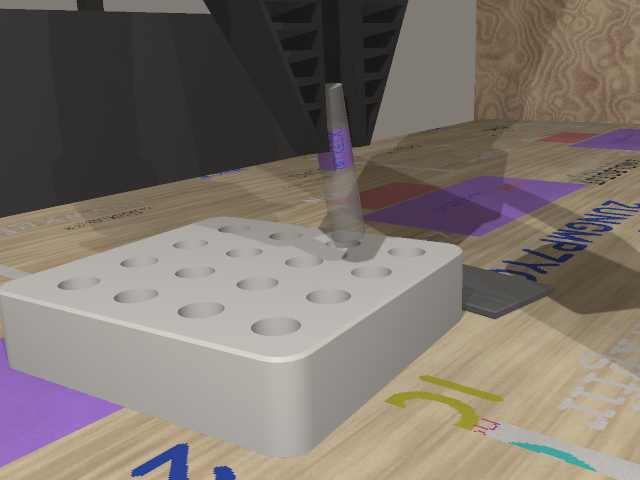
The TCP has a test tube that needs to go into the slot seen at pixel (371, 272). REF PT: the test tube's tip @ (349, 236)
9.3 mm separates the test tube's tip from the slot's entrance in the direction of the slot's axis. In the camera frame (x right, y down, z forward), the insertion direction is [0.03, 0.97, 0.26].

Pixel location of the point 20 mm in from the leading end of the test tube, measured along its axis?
(338, 174)
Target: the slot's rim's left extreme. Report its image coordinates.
(350, 272)
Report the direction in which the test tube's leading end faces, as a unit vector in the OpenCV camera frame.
[0.17, 0.91, 0.37]
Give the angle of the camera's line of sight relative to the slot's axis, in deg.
72
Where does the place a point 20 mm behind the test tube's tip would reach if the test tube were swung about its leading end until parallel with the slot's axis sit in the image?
(347, 171)
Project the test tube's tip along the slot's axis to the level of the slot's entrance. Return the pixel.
(349, 265)
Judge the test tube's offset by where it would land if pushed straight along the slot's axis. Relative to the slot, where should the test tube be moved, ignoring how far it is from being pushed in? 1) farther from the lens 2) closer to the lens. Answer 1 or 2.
2
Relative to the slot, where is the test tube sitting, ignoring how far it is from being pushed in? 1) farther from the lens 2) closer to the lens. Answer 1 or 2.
1
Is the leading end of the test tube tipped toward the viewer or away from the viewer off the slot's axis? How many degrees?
7° away
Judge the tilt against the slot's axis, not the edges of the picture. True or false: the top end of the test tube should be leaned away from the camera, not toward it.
True
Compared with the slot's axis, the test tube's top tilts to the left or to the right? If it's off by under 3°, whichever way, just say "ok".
Left
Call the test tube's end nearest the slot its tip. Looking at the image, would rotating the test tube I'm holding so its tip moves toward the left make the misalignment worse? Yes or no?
No
